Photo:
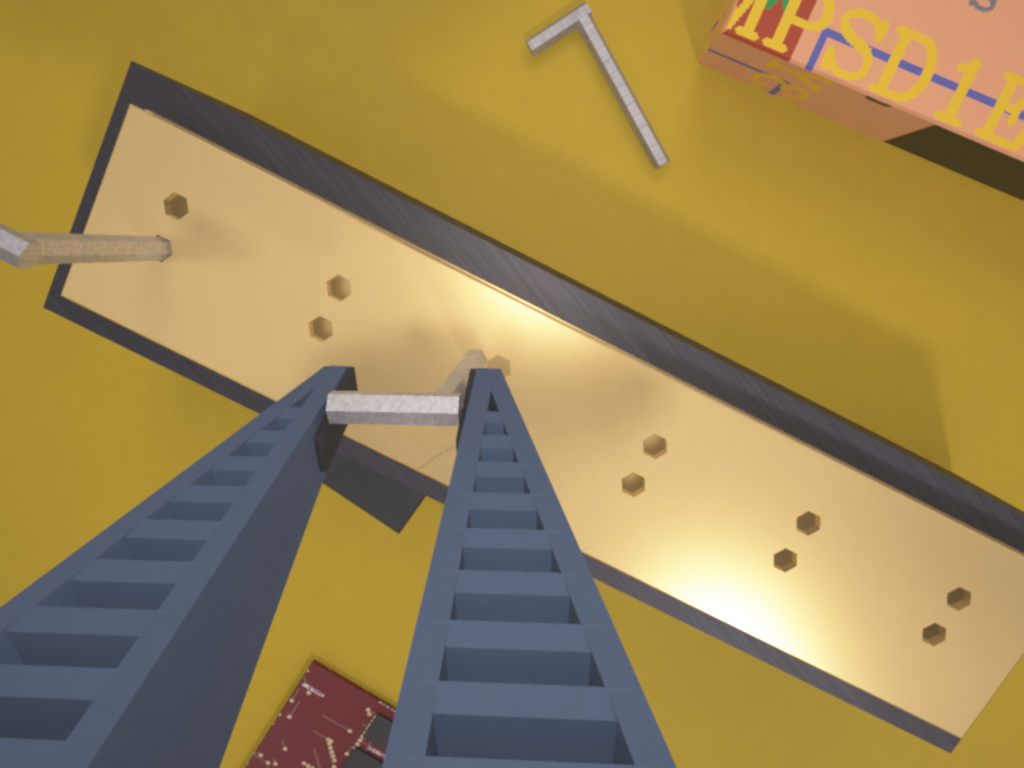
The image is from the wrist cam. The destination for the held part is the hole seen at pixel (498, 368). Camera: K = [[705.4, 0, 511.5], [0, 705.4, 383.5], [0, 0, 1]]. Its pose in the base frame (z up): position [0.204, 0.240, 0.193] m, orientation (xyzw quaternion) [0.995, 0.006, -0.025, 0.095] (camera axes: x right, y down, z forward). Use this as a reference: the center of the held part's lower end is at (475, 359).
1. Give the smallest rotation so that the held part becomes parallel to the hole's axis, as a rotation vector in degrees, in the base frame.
[0, 0, 0]
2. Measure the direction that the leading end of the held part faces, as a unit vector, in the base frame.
[0.00, 0.00, -1.00]
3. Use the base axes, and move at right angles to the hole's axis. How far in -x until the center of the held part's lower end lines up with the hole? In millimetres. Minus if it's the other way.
-4.3
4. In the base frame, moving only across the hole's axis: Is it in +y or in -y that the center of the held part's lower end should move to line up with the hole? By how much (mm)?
1.8 mm -y
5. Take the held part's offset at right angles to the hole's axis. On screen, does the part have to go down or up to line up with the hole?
Down
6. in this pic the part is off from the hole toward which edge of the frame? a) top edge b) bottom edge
a
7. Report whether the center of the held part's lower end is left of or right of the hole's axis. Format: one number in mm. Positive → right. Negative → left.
-4.3
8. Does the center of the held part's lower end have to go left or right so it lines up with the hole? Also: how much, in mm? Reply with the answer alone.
4.3 mm right
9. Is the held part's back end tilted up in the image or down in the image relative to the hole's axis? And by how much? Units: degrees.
0 deg
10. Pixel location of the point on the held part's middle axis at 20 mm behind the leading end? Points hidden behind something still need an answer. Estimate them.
(463, 378)
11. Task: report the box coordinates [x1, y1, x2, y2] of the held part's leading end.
[464, 349, 486, 369]
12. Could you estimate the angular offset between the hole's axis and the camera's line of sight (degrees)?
10
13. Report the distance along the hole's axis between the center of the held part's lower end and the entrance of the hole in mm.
Hard to tell when looking along the axis: probably 0 to 12 mm. A look from the side would settle it.
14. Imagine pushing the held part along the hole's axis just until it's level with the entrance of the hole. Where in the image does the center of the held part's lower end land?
(476, 358)
